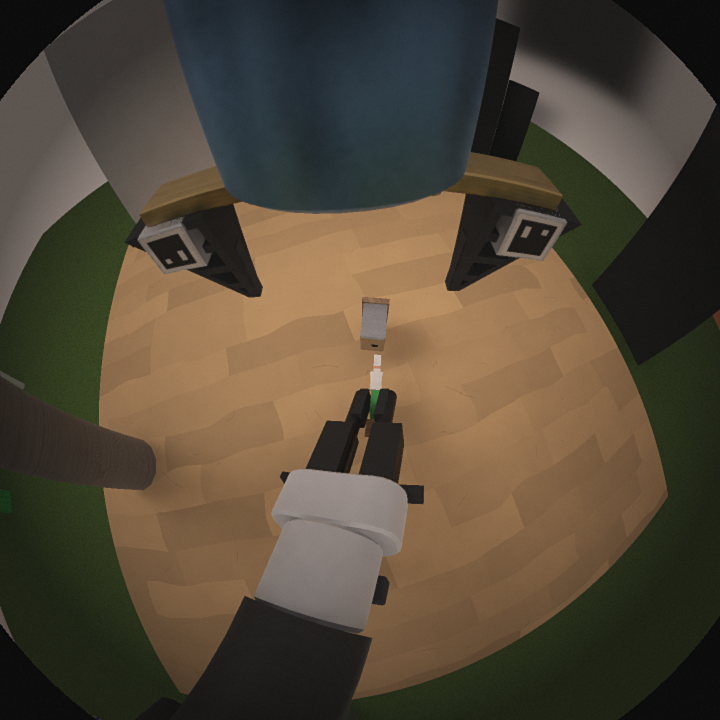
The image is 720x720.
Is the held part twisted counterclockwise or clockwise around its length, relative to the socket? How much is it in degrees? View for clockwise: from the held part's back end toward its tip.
Can't tell exactly from this view: somewhere between 14.0° clockwise and 52.0° counterclockwise. A closer look or another angle would help.
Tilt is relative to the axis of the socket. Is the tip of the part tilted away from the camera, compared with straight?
No
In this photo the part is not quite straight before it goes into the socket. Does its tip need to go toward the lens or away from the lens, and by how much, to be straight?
Away from the lens, 9.9°
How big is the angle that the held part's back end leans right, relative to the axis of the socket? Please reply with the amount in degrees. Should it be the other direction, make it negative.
1.5
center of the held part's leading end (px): (377, 355)
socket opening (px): (374, 345)
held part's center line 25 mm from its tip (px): (376, 380)
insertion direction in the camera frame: [0.10, -0.92, 0.39]
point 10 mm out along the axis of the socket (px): (373, 355)
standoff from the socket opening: 10.2 mm
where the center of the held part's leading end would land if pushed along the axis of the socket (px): (378, 346)
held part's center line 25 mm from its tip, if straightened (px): (375, 379)
